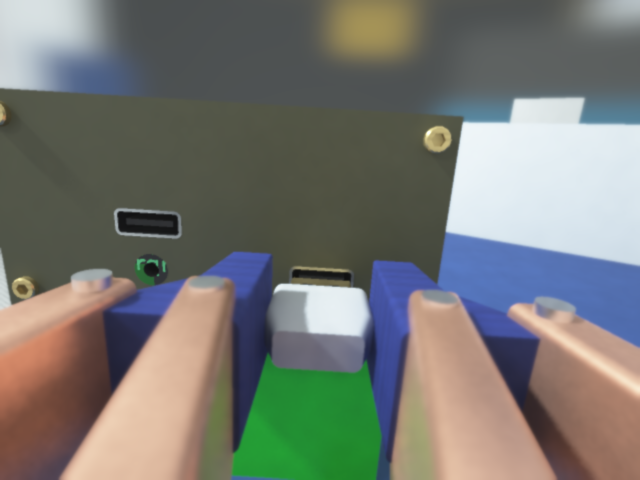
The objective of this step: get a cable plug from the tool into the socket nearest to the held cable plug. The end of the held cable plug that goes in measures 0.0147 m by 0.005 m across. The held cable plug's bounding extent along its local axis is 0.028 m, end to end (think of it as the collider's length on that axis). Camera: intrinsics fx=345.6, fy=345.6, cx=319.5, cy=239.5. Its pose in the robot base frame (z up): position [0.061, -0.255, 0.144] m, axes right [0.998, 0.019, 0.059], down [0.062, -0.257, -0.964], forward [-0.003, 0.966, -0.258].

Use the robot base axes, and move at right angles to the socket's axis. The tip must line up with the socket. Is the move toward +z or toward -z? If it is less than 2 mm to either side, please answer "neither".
neither
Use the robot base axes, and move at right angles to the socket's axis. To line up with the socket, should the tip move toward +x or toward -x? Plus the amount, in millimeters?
0 mm
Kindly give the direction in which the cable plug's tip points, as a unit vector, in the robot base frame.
[0.00, 1.00, 0.00]
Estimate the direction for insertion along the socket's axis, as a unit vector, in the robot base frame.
[0.00, 1.00, 0.00]
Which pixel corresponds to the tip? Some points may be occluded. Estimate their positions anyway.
(320, 288)
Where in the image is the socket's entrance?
(321, 280)
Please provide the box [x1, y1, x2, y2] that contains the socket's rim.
[291, 268, 351, 292]
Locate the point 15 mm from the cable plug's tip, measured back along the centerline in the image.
(319, 316)
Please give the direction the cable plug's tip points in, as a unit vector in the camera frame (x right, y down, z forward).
[0.02, -0.26, 0.97]
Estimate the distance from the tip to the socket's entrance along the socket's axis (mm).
3
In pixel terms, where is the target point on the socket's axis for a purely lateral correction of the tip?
(321, 284)
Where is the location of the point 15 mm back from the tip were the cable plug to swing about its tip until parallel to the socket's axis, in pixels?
(319, 316)
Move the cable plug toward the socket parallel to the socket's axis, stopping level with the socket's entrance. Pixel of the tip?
(320, 283)
